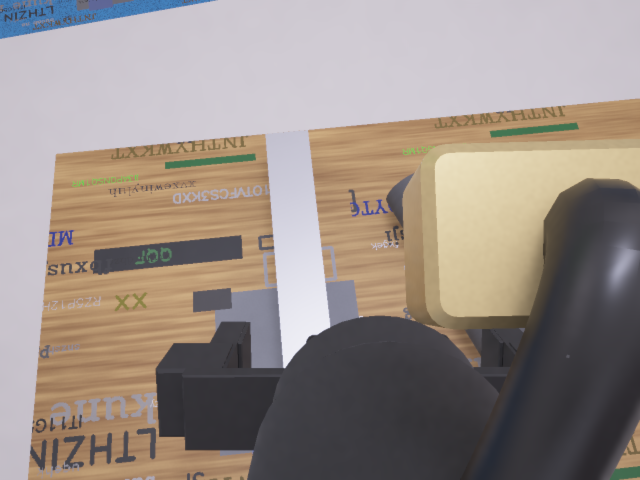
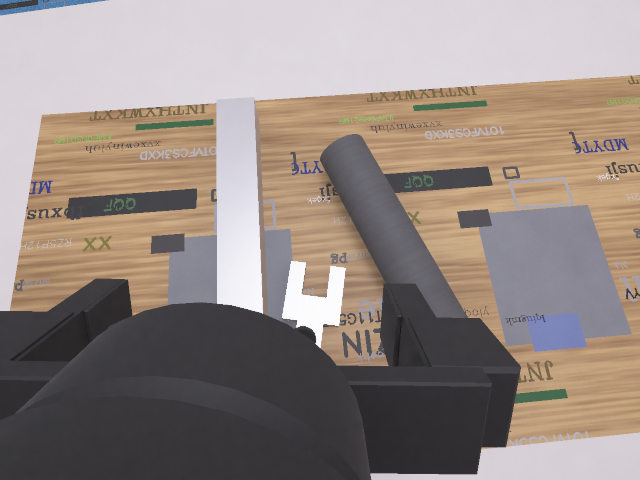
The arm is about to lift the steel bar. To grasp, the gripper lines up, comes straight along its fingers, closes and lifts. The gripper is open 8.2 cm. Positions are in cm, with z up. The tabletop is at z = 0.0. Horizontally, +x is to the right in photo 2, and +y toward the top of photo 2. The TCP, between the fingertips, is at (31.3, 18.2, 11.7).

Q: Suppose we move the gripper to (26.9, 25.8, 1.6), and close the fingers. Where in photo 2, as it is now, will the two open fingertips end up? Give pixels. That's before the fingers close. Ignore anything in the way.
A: (150, 211) and (280, 213)

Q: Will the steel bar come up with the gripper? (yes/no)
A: yes

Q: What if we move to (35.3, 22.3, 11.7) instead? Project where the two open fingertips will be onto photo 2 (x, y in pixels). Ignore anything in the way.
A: (259, 193) and (484, 197)

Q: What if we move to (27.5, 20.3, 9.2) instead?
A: (71, 264) and (274, 267)

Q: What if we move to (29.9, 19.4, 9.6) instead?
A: (122, 283) and (333, 286)

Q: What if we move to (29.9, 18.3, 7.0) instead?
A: (146, 320) and (331, 322)

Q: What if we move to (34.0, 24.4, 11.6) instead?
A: (228, 144) and (442, 148)

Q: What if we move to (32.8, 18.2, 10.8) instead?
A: (184, 310) and (417, 314)

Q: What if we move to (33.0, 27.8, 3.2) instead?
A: (245, 172) and (378, 174)

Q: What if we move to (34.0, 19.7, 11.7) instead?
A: (216, 261) and (455, 265)
